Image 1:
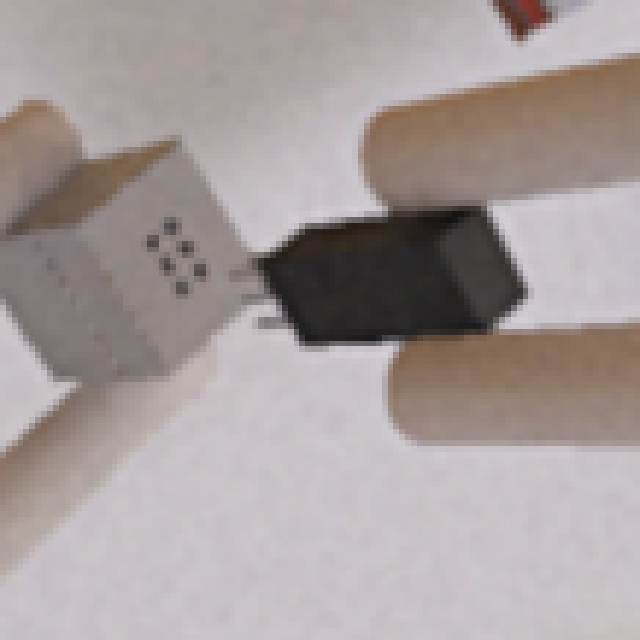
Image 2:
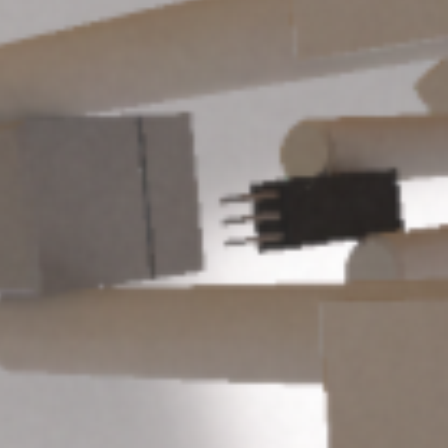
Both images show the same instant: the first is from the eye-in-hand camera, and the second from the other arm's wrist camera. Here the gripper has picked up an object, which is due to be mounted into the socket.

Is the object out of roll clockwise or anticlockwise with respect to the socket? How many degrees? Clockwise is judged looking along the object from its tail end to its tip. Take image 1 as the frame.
Clockwise, 3°
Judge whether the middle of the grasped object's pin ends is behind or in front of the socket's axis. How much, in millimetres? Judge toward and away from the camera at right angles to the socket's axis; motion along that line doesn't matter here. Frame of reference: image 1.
Behind, 0.6 mm
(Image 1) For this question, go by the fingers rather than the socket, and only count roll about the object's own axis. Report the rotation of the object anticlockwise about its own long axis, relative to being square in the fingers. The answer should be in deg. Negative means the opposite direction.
28
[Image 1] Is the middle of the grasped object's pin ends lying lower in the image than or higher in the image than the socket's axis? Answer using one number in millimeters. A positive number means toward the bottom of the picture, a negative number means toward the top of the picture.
4.0
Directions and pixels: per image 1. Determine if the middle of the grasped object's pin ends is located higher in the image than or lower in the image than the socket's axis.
Lower
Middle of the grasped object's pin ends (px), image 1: (254, 292)
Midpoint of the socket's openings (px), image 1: (177, 256)
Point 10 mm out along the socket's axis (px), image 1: (237, 248)
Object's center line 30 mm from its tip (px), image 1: (482, 268)
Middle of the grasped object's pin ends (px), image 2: (232, 221)
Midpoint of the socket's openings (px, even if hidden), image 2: (154, 195)
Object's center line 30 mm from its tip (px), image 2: (382, 203)
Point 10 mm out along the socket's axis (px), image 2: (215, 190)
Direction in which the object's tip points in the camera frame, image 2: [-0.80, 0.08, -0.59]
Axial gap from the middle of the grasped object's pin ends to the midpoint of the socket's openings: 10.9 mm
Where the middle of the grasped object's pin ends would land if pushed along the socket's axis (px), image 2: (166, 228)
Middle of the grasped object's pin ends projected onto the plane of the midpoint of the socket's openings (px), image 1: (188, 298)
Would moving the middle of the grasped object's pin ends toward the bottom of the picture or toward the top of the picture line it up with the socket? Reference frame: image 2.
Up
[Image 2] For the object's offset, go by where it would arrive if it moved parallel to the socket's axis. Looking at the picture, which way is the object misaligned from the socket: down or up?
Down
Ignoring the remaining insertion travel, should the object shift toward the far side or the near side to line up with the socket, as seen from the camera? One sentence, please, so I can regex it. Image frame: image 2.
It should shift toward the far side.
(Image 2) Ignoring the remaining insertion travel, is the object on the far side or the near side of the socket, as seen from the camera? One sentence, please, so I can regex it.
It is on the near side.
